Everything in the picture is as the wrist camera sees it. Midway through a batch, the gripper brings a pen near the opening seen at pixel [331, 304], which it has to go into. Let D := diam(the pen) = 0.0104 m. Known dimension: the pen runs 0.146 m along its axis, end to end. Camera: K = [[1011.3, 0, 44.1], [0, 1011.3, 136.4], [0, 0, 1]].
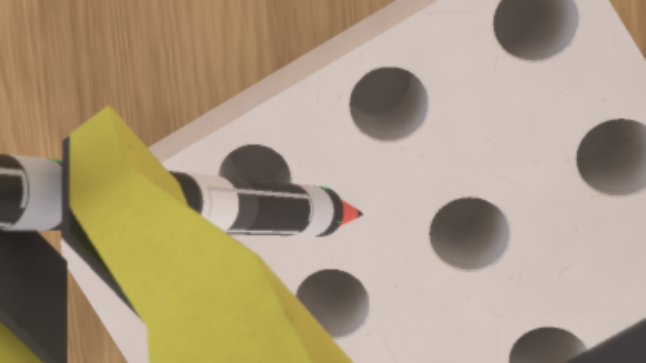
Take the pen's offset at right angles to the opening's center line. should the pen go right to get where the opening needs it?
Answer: no
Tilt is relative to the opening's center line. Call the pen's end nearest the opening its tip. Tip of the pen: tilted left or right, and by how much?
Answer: Right by 25°
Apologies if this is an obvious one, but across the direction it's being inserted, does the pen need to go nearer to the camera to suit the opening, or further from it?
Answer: further
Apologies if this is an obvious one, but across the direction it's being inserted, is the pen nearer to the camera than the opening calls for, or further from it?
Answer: nearer
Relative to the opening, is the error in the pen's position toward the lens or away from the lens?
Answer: Toward the lens
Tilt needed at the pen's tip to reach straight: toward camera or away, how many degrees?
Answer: Toward, 20°
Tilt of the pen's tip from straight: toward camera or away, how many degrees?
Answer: Away, 20°
